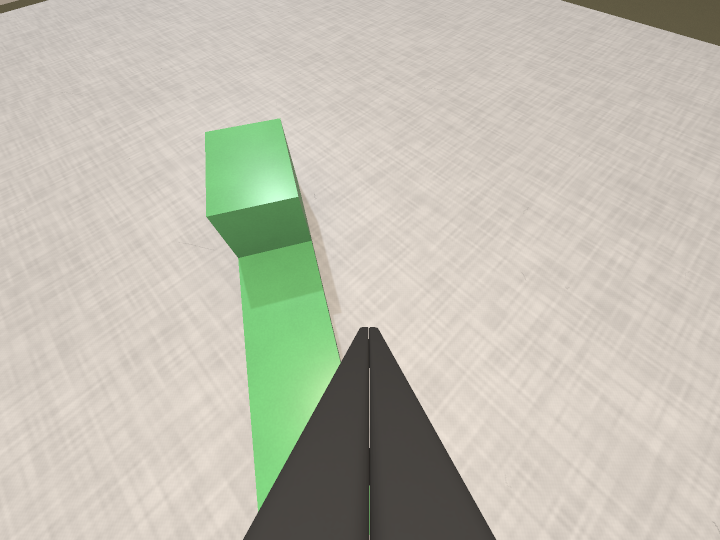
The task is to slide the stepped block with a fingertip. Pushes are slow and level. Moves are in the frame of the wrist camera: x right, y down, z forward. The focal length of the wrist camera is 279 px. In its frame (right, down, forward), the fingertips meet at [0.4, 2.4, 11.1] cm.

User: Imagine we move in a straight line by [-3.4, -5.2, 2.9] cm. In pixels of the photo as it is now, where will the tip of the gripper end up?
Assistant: [299, 215]

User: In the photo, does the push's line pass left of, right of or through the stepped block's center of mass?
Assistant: Right of it

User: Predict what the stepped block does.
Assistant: It slides, and turns counterclockwise by about 10° (seen from above).

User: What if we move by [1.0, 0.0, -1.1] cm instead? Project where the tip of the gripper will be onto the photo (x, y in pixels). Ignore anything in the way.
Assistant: [397, 338]

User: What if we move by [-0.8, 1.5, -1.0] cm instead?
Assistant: [348, 380]

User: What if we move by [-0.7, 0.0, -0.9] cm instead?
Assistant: [351, 337]

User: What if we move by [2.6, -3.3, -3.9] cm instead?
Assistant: [473, 236]

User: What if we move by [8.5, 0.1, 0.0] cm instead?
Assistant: [584, 334]
